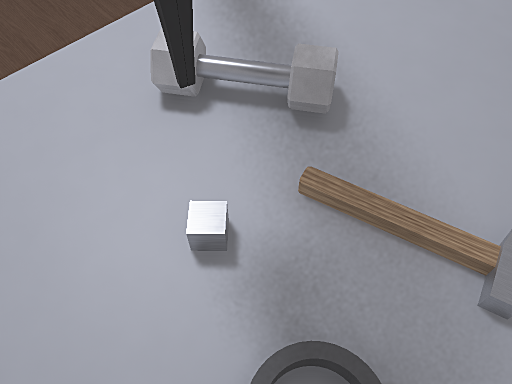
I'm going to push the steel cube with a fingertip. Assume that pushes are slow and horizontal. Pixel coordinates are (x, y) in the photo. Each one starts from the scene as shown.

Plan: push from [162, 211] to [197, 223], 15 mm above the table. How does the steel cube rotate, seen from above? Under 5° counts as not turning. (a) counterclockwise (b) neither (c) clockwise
b

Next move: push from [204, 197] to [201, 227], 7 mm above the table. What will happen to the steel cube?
It slides, and turns counterclockwise by about 30° (seen from above).

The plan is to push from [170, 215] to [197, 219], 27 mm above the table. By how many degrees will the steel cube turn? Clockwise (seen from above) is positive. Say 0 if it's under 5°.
0
